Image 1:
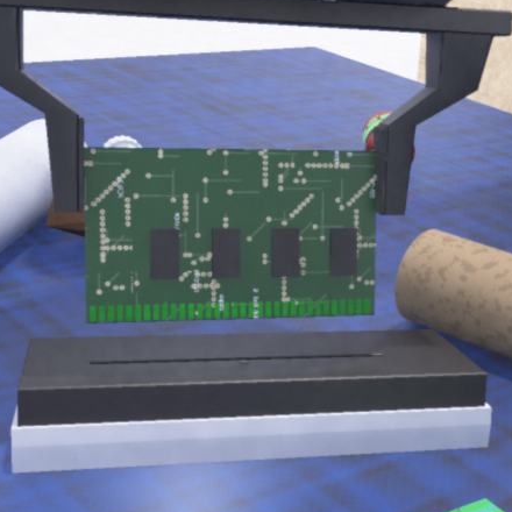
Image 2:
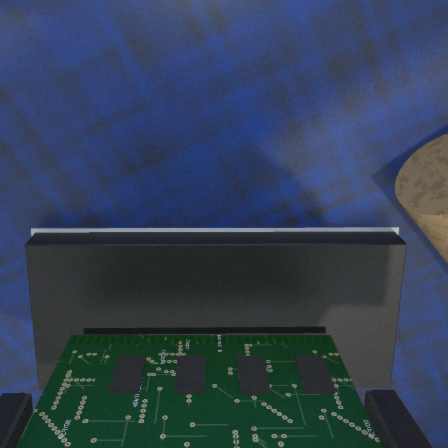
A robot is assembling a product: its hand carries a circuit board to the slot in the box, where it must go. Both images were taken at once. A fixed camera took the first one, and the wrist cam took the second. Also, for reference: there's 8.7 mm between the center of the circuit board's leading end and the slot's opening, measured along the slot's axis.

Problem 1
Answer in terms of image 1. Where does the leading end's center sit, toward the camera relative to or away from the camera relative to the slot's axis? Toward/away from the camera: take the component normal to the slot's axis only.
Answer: away
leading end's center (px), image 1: (235, 318)
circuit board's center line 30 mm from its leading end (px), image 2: (199, 427)
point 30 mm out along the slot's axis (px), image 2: (207, 416)
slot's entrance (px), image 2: (205, 331)
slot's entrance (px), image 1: (242, 358)
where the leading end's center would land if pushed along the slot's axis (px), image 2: (200, 317)

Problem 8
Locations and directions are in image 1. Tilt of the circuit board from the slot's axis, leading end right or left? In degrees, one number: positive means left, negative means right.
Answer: -1

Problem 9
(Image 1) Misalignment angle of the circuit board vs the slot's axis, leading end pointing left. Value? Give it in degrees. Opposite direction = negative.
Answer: -1
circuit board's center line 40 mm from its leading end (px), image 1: (235, 150)
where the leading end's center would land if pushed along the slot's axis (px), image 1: (234, 354)
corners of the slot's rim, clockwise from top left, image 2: (87, 328), (322, 327), (322, 333), (87, 335)
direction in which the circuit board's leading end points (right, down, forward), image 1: [-0.02, 0.99, 0.10]
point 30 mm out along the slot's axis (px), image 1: (244, 232)

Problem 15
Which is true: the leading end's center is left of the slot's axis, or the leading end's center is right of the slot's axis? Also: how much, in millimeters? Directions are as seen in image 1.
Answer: left, 1.8 mm

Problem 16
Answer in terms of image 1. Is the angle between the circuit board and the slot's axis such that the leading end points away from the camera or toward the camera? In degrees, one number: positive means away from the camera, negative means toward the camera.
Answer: -3
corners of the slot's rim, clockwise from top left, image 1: (94, 361), (377, 353), (379, 355), (94, 364)
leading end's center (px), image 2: (201, 337)

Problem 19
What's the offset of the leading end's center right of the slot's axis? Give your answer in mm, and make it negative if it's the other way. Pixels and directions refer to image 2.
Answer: -1.2
